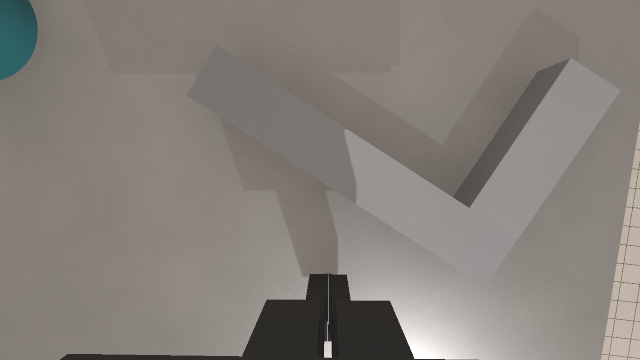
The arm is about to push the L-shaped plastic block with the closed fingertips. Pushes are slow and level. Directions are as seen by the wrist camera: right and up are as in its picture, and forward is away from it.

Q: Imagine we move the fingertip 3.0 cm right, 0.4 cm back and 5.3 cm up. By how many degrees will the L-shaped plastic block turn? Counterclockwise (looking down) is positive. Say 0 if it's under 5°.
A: 0

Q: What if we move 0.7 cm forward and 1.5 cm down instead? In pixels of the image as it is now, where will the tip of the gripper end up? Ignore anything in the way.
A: (327, 323)
